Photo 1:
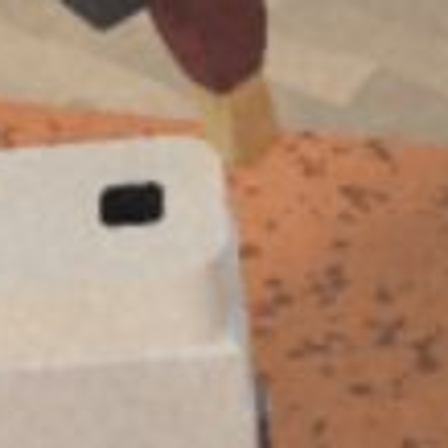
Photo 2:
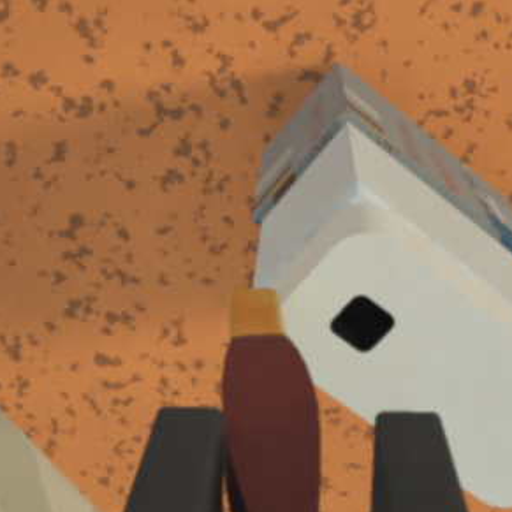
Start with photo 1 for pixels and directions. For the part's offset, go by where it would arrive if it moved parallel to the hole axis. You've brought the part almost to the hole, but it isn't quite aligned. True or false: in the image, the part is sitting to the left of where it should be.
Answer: False

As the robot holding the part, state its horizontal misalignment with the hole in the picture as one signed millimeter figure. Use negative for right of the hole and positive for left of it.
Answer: -14.5 mm

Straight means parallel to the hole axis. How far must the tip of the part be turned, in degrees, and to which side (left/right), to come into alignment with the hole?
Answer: 7.5 degrees, left

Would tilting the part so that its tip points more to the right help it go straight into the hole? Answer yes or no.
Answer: no

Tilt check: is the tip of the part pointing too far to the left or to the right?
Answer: right

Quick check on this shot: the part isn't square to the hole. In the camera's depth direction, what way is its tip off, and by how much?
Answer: Away from the camera, 2.4°

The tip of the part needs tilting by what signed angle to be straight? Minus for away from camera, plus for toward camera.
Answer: +2.4°

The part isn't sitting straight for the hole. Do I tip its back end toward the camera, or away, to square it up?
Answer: Away

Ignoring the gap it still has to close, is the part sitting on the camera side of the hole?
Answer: No

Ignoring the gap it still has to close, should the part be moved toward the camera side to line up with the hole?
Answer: Yes
